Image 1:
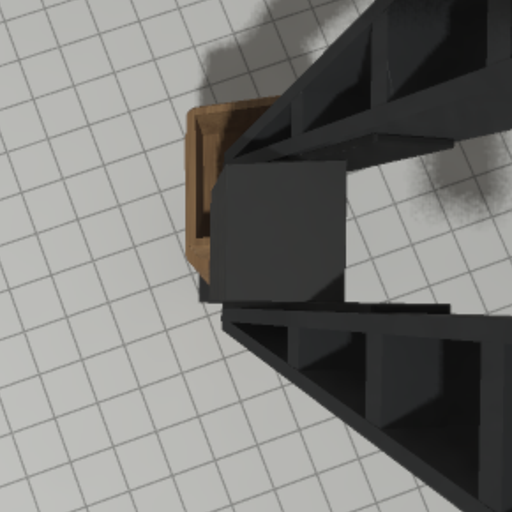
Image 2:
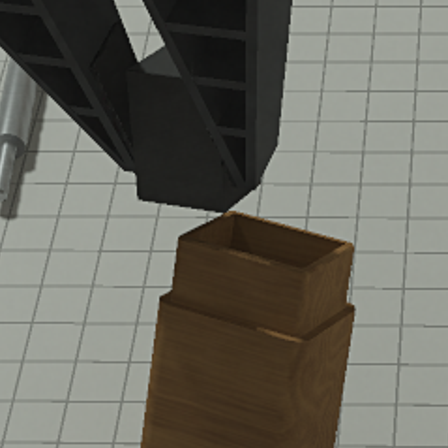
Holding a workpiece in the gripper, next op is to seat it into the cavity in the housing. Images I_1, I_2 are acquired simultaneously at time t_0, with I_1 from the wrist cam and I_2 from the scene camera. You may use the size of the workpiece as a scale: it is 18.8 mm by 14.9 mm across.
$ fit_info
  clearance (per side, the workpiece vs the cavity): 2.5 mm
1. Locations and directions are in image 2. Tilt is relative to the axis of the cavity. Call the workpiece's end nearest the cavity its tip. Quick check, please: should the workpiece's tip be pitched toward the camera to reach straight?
Yes
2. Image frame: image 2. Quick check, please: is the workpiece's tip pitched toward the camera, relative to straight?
No
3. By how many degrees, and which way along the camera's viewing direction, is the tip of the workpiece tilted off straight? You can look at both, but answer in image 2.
7° away from the camera
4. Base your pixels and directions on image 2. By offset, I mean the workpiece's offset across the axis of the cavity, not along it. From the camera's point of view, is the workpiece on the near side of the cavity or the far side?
The far side.
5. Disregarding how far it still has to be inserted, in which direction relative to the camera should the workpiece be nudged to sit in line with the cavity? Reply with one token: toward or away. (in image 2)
toward
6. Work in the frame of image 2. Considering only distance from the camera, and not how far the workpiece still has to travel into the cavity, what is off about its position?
It is too far from the camera
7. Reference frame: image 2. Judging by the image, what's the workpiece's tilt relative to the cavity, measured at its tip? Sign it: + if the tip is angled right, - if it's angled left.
11°
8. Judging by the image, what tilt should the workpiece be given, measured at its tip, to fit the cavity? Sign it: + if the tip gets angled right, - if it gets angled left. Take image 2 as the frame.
-11°
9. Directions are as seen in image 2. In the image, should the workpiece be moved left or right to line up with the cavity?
Right
